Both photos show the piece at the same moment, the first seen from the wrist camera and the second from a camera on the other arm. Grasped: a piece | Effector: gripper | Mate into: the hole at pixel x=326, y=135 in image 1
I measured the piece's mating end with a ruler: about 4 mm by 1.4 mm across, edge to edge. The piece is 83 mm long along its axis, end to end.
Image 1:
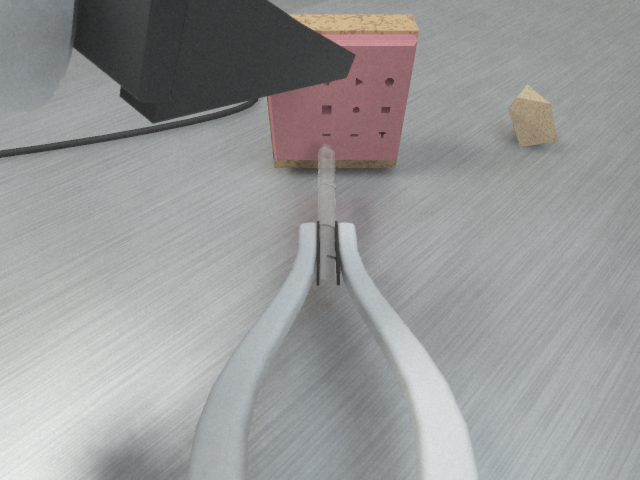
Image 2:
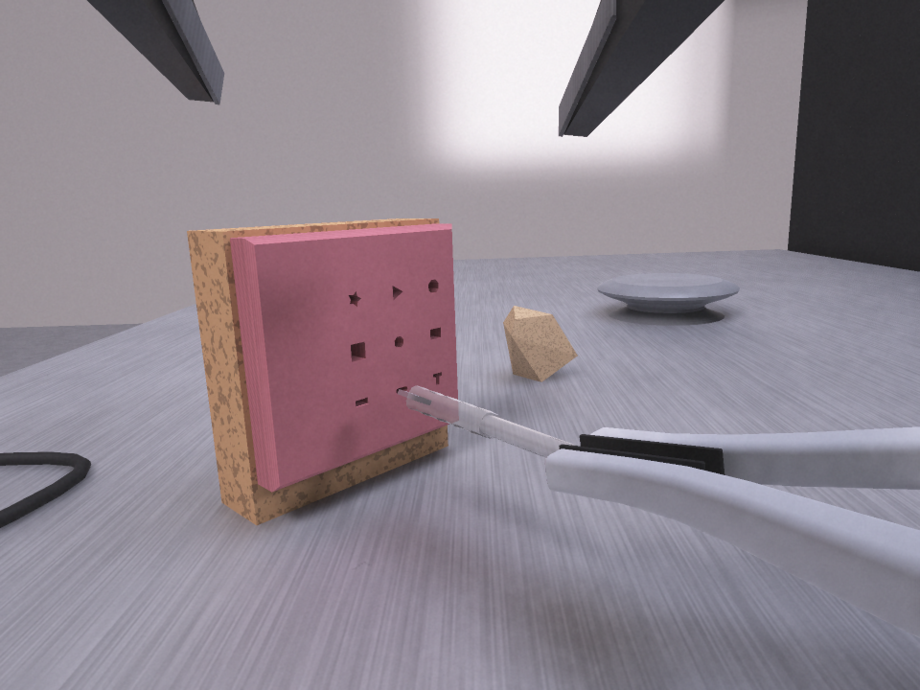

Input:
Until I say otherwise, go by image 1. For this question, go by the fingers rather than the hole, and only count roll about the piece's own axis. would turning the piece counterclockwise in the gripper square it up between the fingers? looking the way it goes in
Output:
yes
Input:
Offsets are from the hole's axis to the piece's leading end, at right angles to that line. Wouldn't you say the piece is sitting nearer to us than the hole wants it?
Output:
Yes
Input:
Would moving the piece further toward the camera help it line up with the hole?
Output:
No
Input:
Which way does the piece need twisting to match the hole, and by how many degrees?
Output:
Counterclockwise, 26°
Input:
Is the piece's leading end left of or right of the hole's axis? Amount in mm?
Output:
Left, 0.1 mm
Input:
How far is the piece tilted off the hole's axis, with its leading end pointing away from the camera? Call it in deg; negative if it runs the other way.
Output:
-4
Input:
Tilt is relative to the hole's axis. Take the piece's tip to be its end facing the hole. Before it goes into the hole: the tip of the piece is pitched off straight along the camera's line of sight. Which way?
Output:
Toward the lens
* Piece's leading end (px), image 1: [326, 145]
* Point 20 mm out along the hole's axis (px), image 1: [326, 156]
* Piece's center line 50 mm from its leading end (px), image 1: [327, 217]
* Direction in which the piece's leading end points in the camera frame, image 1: [0.00, -0.78, 0.62]
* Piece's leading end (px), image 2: [402, 393]
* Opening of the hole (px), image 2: [361, 402]
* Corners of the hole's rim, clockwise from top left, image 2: [355, 401], [367, 397], [367, 403], [356, 406]
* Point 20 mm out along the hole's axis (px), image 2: [406, 416]
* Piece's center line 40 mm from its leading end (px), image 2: [516, 435]
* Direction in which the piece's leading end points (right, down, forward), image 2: [-0.72, -0.19, 0.67]
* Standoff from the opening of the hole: 19.5 mm
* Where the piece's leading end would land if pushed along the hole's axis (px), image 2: [359, 380]
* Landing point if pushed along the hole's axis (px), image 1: [326, 124]
